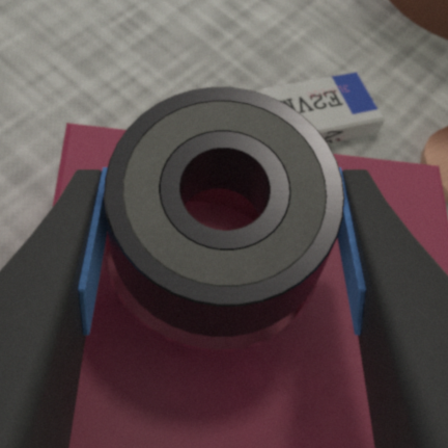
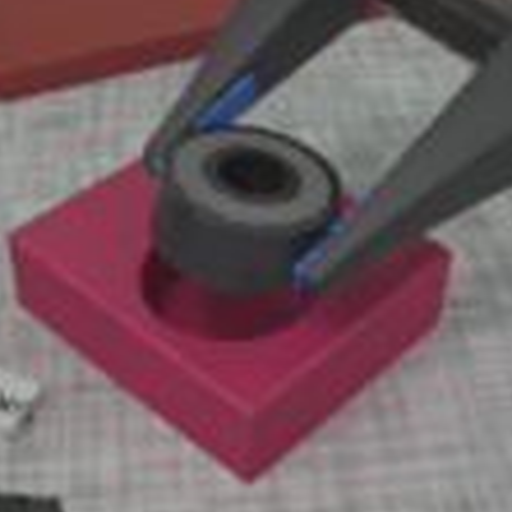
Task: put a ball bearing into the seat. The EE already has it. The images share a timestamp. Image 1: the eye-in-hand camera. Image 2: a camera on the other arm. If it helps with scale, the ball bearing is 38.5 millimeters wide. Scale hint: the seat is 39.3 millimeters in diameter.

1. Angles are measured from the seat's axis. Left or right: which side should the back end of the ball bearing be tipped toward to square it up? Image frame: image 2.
Left
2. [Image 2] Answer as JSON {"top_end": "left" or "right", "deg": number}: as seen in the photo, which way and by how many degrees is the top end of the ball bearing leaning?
{"top_end": "right", "deg": 10}
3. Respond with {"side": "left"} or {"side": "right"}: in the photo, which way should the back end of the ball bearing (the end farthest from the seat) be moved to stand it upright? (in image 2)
{"side": "left"}
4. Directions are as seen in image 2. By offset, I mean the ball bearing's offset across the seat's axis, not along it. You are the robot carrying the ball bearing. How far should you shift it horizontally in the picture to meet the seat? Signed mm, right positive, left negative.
-2 mm
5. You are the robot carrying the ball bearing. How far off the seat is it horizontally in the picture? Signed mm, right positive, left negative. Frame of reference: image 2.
+2 mm
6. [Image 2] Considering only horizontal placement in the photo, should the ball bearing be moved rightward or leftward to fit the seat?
It should be moved leftward.
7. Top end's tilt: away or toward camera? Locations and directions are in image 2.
away
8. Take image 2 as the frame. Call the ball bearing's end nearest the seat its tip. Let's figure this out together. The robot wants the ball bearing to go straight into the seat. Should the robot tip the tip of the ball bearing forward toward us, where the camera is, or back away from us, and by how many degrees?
Back away from us, 2 degrees.
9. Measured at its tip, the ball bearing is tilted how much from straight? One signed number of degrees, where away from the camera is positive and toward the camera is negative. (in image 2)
-2°
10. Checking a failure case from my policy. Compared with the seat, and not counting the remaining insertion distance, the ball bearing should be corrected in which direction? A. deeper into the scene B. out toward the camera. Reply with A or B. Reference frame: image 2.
B
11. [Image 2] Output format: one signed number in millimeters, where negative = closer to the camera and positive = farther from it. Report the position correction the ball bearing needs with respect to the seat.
-1
